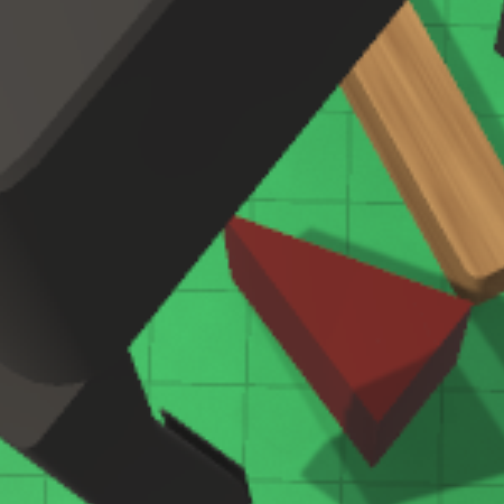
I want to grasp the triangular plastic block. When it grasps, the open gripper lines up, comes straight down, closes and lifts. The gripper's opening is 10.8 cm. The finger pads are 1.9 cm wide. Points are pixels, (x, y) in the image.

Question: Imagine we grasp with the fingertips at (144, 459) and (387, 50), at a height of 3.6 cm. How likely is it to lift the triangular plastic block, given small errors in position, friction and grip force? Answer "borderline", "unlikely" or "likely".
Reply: borderline
